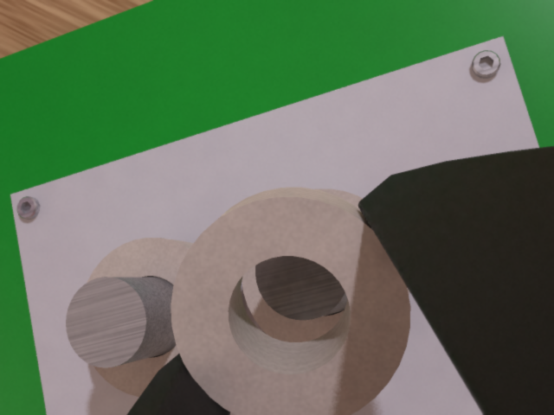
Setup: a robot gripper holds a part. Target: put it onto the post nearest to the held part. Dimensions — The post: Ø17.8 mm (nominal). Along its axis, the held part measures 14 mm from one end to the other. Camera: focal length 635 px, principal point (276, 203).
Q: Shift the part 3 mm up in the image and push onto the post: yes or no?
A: No. Swing the part's back end 9.9° left and 14.3° up in the image, pivoting on its leading end. Then make that move, and guide it straight on.

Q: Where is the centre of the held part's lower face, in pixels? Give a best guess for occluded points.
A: (294, 291)

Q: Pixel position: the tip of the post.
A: (301, 271)

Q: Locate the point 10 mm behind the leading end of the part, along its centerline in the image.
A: (290, 308)

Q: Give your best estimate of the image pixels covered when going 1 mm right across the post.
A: 5.3

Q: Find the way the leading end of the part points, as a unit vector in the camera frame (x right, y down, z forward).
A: [0.08, -0.13, 0.99]

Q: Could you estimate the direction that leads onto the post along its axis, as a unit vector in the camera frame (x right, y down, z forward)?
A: [0.26, 0.12, 0.96]

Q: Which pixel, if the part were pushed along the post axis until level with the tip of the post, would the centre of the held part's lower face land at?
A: (303, 290)

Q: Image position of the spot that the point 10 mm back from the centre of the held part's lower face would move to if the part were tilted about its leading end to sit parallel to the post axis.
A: (279, 292)
